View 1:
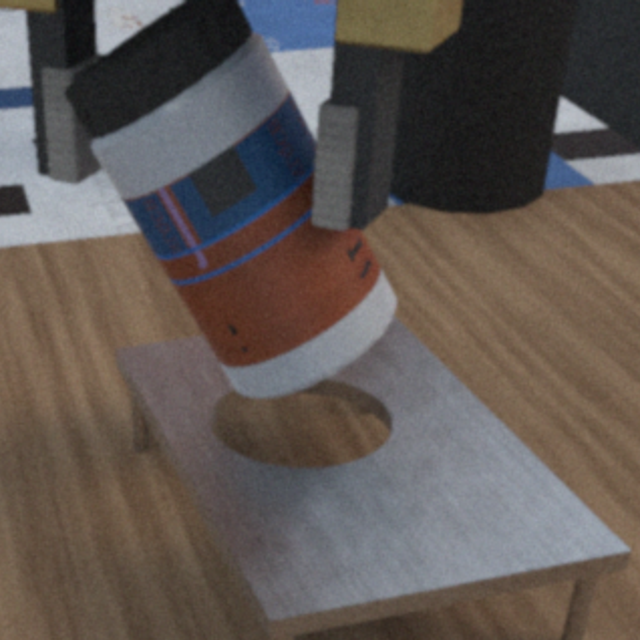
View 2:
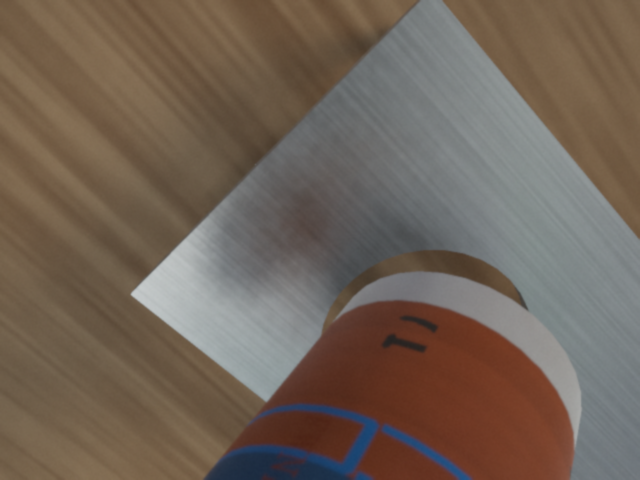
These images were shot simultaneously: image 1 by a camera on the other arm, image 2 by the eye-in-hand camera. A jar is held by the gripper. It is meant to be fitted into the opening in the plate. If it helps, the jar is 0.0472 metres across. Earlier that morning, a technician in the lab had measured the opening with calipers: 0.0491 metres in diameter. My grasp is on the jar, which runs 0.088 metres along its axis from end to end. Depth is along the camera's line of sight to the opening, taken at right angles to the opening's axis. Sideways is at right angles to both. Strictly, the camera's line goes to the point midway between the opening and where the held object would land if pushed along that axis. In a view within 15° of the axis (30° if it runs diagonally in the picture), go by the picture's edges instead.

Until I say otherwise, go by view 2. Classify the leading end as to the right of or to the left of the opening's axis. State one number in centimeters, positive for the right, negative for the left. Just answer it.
0.30
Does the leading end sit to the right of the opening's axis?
Yes
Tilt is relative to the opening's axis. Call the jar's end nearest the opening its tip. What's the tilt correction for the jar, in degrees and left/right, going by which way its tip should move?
31° left
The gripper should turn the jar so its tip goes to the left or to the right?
So the tip goes to the left.
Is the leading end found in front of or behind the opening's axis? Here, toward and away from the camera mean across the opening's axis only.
In front
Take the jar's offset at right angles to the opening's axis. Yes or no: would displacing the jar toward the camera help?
No
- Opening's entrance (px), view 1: [300, 419]
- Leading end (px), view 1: [316, 348]
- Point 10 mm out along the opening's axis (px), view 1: [302, 386]
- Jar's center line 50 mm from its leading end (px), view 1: [224, 182]
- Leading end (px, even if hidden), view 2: [449, 371]
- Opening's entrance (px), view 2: [425, 347]
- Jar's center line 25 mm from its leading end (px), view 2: [402, 471]
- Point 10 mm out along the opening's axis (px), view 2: [434, 373]
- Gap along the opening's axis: 1.84 cm
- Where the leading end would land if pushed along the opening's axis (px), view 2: [430, 323]
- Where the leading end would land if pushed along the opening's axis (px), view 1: [312, 409]
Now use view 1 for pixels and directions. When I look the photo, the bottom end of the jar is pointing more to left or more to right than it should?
right
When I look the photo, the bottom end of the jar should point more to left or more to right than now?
left
